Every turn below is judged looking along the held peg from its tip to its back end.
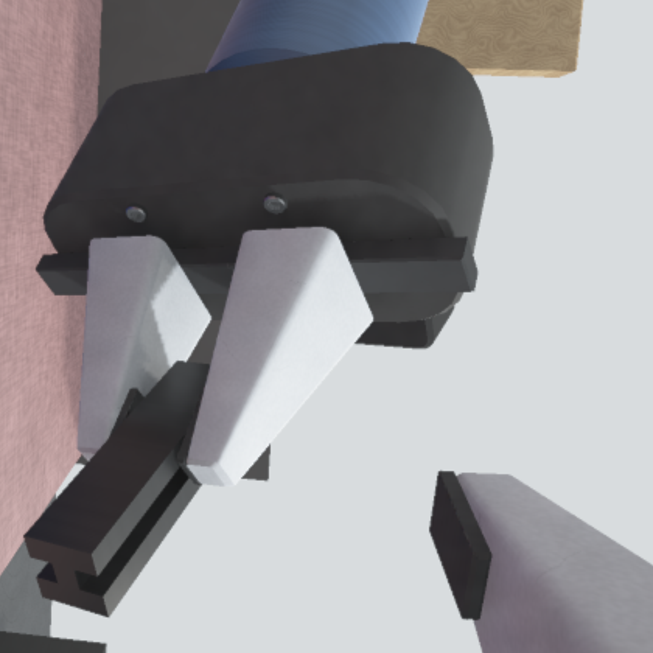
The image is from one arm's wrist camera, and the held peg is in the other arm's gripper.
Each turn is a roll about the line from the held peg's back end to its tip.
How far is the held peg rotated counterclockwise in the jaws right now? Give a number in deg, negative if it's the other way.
-5
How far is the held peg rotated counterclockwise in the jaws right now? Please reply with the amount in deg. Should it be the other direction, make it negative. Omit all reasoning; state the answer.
-5
